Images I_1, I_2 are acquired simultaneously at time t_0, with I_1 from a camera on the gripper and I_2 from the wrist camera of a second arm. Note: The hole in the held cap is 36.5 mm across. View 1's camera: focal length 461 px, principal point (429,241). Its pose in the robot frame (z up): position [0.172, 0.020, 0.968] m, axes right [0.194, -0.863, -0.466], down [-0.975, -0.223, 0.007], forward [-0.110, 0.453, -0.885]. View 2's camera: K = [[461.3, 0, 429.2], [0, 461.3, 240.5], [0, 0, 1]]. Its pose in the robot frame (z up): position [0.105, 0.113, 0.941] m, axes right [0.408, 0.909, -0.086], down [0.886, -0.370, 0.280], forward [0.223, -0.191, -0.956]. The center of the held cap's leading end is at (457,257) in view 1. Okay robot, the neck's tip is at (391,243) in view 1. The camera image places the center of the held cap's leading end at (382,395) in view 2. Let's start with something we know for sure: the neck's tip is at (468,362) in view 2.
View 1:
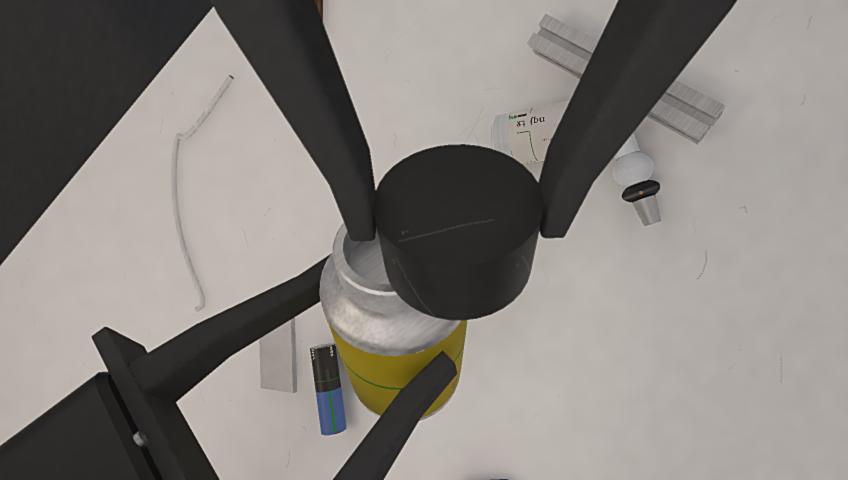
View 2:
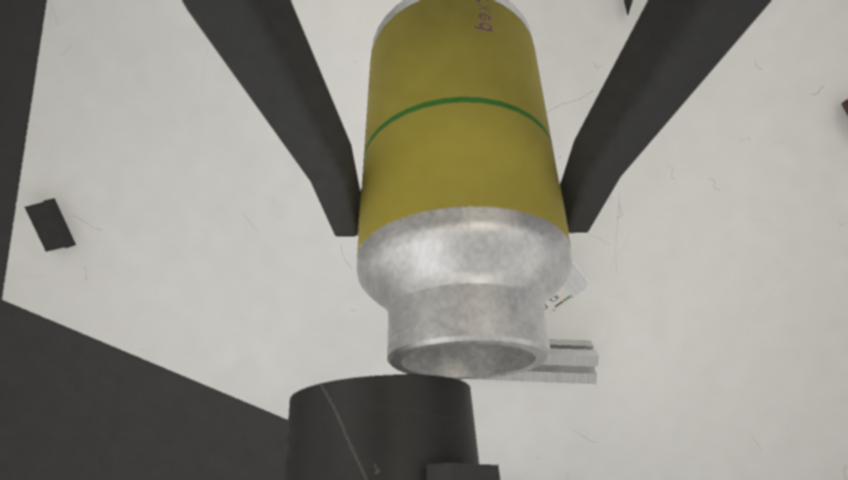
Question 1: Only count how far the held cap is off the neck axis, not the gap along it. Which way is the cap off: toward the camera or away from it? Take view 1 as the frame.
Toward the camera, 9.2 mm.
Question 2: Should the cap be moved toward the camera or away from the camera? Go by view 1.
away from the camera
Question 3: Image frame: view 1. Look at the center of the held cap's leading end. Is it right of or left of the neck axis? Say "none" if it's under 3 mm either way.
right
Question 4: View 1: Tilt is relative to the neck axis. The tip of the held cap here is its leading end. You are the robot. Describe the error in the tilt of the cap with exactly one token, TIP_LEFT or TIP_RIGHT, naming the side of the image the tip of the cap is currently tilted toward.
TIP_RIGHT
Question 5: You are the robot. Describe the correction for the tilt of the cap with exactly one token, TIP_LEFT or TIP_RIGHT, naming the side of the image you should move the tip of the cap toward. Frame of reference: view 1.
TIP_LEFT
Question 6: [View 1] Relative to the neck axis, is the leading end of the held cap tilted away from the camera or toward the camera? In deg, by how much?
toward, 2.5°
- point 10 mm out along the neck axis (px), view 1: (389,221)
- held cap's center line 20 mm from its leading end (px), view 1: (457,206)
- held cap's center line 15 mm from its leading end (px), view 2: (384,468)
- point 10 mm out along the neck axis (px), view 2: (470,411)
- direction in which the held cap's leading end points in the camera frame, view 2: [-0.08, -0.87, 0.48]
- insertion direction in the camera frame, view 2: [-0.01, -0.88, 0.48]
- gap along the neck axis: 5.0 mm
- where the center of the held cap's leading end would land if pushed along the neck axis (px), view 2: (382,372)
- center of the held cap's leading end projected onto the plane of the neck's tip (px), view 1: (456,267)
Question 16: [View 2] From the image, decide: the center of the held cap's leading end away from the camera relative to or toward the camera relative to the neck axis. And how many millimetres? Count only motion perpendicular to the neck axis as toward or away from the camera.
away, 8.7 mm
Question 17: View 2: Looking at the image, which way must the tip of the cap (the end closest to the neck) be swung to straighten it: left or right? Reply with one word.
right
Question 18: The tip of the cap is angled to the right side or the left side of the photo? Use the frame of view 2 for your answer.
It is angled to the left side.
